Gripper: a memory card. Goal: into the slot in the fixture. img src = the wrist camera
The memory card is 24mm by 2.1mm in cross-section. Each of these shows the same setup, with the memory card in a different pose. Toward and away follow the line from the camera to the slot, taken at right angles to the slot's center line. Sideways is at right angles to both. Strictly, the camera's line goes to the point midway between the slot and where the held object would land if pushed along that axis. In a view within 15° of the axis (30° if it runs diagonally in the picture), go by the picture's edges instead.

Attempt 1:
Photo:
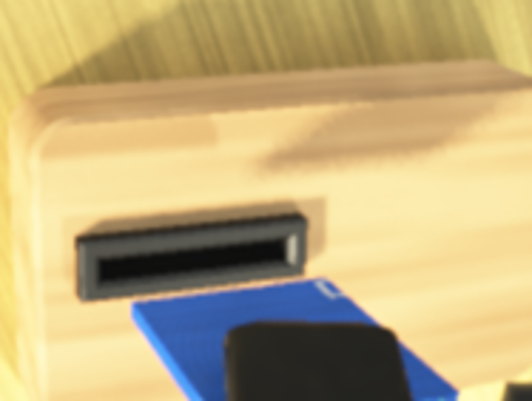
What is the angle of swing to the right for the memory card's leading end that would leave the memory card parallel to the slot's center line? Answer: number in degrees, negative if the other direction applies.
0.0
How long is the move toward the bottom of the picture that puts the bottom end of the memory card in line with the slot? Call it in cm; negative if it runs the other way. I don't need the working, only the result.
0.0
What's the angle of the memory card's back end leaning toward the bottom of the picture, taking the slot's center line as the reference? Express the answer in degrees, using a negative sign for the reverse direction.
0.0
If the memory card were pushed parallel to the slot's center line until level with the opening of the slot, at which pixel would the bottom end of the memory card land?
[199, 262]

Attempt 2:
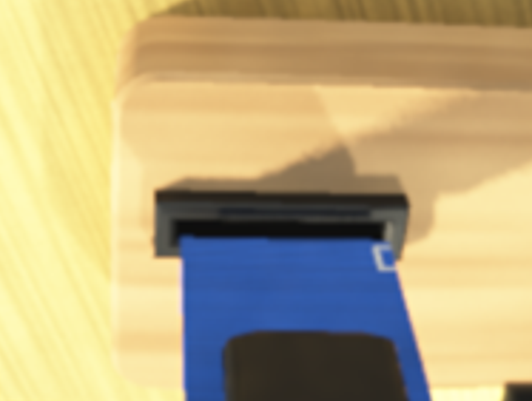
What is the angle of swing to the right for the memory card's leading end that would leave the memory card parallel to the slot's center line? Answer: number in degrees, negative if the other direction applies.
0.0
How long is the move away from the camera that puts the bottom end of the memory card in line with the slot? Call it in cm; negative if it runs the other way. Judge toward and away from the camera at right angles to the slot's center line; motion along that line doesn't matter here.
0.0
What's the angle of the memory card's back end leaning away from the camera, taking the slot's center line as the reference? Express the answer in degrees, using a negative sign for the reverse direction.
0.0
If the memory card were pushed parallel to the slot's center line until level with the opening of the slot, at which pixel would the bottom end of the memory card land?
[283, 232]

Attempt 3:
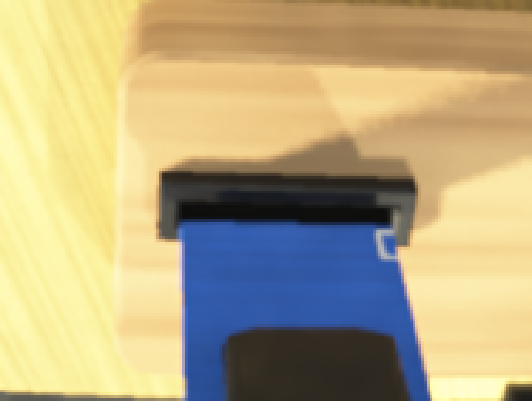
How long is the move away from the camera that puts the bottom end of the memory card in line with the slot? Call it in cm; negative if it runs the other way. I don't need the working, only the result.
0.0
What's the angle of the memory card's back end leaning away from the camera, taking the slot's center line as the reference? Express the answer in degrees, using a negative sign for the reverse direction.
5.1
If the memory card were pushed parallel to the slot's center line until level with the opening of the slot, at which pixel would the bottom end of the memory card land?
[284, 217]

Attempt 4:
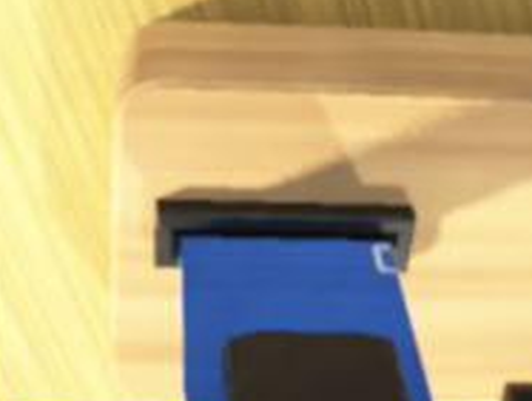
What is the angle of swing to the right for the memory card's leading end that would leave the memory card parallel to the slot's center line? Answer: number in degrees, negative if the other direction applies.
0.0
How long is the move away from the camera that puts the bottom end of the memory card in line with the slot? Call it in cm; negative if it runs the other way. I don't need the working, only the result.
0.0
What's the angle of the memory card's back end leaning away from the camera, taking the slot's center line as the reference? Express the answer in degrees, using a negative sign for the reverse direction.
0.0
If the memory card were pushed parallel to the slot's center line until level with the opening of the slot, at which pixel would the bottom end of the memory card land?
[285, 245]

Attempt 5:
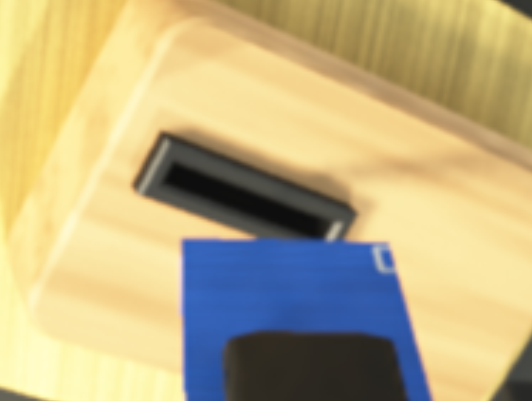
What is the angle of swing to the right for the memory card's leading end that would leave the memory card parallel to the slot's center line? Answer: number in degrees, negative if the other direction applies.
-16.5
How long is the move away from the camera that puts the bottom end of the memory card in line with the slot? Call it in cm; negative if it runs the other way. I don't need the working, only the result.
0.2
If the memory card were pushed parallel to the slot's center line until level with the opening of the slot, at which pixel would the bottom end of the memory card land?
[245, 196]

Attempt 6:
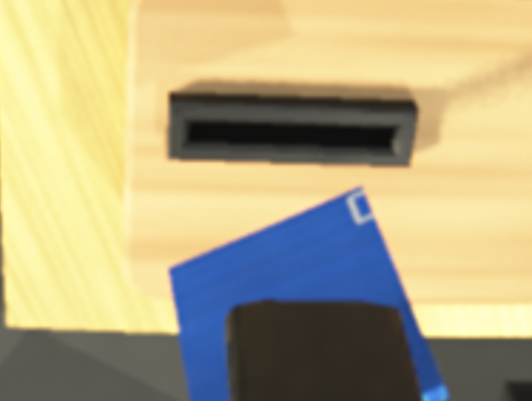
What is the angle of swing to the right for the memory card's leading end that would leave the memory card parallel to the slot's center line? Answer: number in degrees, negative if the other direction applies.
5.5
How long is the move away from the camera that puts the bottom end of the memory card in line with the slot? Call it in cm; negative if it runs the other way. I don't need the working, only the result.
-0.5
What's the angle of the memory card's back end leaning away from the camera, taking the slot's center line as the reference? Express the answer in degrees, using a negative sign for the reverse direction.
5.3
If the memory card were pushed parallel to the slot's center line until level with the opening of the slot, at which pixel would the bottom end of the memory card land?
[260, 181]

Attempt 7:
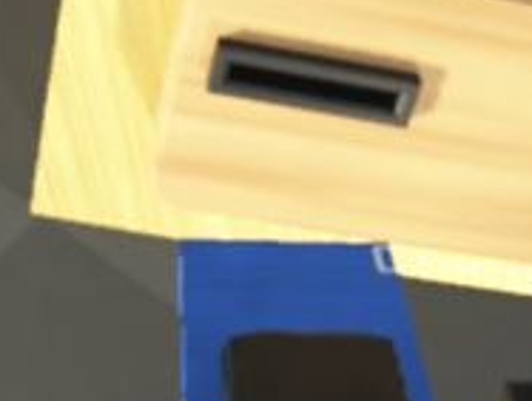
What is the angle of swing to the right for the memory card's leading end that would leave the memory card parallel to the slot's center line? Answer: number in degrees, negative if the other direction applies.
3.1
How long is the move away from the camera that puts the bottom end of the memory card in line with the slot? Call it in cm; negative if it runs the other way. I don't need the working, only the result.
0.2
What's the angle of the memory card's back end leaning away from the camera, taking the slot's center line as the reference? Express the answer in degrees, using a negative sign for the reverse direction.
-4.0
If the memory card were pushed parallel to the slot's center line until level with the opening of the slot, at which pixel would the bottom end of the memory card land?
[274, 80]

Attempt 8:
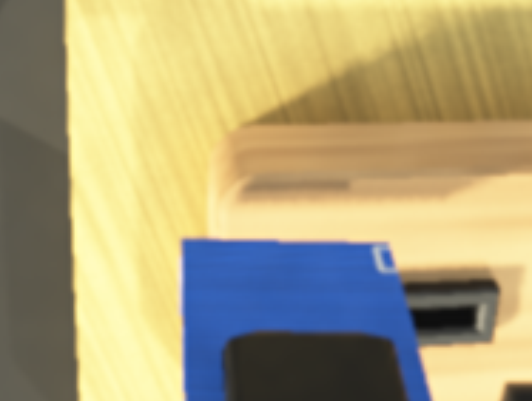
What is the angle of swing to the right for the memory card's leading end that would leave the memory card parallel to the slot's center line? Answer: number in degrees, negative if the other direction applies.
-5.1
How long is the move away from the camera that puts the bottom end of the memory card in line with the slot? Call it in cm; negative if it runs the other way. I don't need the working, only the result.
1.6
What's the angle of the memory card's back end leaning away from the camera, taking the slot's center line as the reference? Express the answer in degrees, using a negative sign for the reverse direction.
6.9
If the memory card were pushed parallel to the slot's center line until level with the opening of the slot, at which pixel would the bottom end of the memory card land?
[282, 237]
